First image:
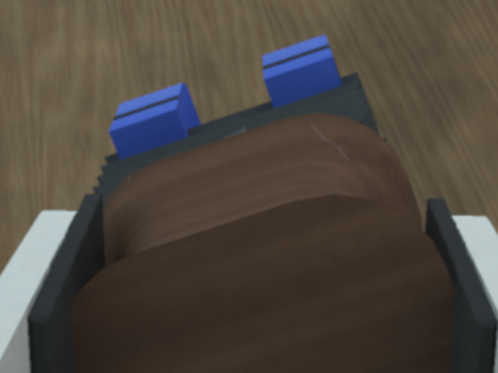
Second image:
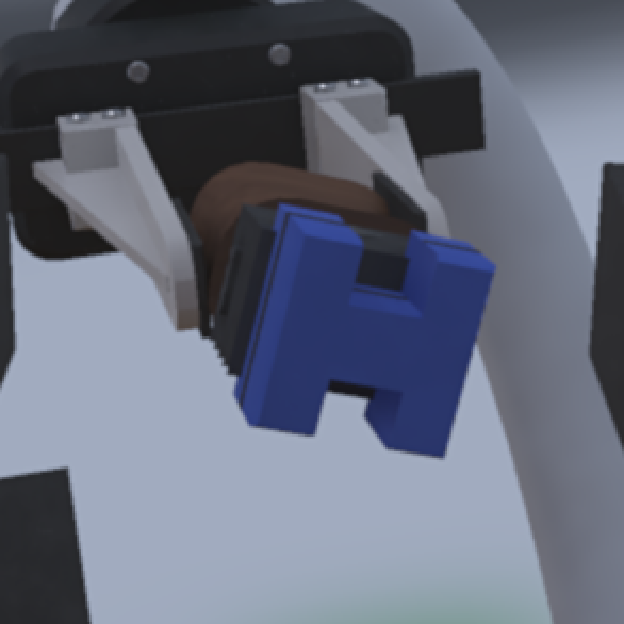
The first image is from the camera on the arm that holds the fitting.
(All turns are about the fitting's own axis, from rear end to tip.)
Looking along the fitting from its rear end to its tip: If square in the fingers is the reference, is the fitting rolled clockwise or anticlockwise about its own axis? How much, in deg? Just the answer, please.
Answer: 20° anticlockwise
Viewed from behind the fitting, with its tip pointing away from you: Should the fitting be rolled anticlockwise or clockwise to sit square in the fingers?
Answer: Clockwise
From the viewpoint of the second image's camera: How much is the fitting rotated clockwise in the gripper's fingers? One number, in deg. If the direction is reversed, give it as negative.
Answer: 20
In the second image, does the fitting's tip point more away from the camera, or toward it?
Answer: Toward
